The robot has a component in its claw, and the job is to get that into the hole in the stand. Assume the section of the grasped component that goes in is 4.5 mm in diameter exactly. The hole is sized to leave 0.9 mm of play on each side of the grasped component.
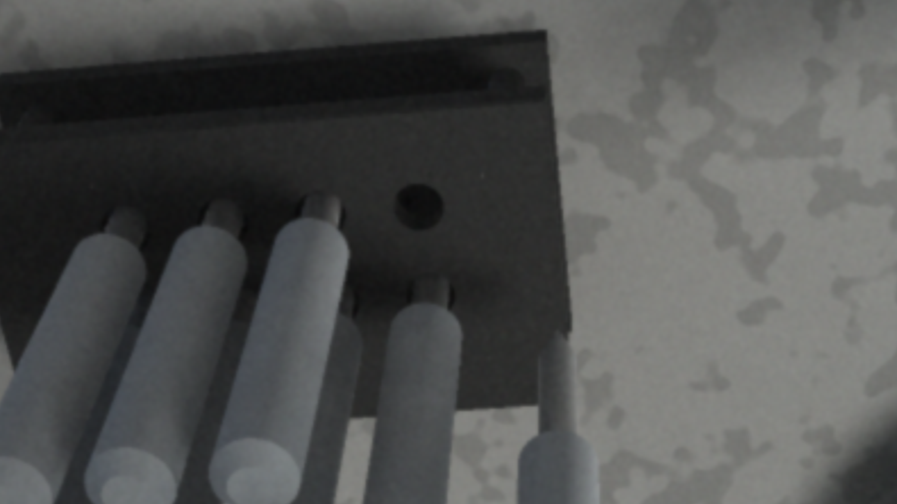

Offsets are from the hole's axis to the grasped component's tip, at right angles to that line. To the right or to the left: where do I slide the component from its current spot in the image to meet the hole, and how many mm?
To the left, 18.0 mm
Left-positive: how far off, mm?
-18.0 mm
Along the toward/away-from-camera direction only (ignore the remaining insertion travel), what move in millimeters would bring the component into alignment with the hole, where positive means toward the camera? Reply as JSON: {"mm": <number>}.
{"mm": 11.1}
